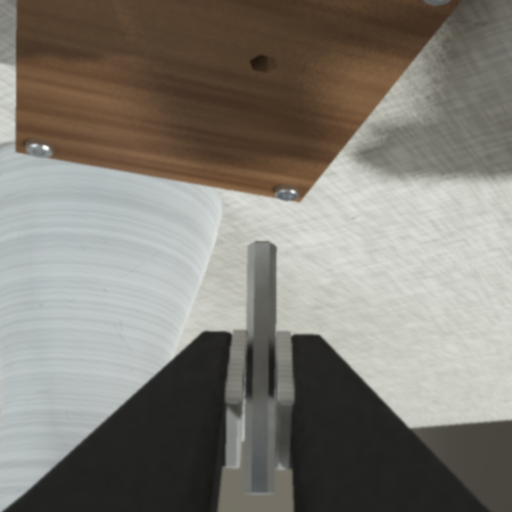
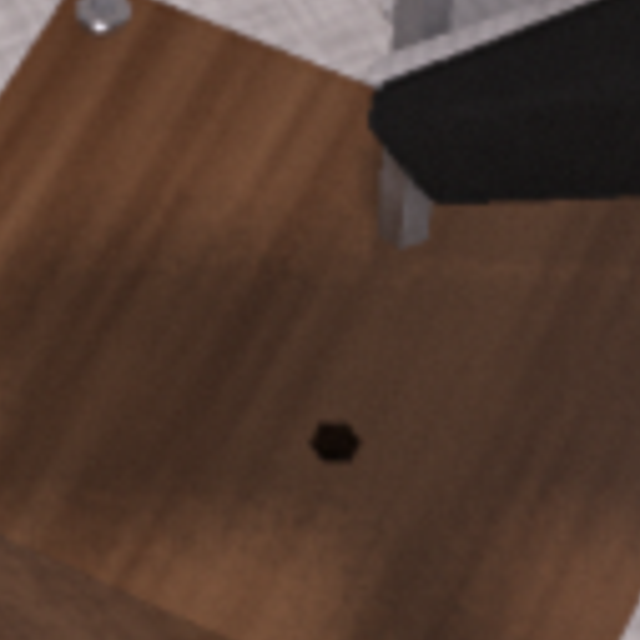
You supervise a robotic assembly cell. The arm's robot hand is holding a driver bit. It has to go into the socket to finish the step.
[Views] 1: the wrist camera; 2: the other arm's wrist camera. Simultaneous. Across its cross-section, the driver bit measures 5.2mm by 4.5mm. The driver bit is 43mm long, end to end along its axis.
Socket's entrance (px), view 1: (263, 64)
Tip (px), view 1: (262, 244)
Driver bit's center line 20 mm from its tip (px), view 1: (260, 355)
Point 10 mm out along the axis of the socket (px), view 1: (262, 108)
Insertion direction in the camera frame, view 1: [0.02, -0.95, 0.32]
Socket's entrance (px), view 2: (334, 442)
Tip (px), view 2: (403, 228)
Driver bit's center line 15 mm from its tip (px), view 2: (413, 119)
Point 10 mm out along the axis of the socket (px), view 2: (350, 390)
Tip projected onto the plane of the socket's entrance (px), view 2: (337, 450)
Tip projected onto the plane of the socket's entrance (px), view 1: (268, 62)

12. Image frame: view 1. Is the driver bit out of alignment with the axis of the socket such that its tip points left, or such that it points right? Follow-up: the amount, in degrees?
1° left

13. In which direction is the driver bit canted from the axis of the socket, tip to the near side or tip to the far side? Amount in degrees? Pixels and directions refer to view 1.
7° to the near side

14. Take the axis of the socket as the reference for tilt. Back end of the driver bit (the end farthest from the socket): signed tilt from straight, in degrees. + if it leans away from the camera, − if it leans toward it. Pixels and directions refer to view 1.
7°

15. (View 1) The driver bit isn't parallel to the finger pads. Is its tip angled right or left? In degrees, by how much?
1° left

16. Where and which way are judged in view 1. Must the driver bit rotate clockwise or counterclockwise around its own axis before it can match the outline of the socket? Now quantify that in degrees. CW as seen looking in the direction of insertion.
17° clockwise

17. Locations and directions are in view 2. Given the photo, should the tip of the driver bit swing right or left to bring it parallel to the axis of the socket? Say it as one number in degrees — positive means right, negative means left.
-7
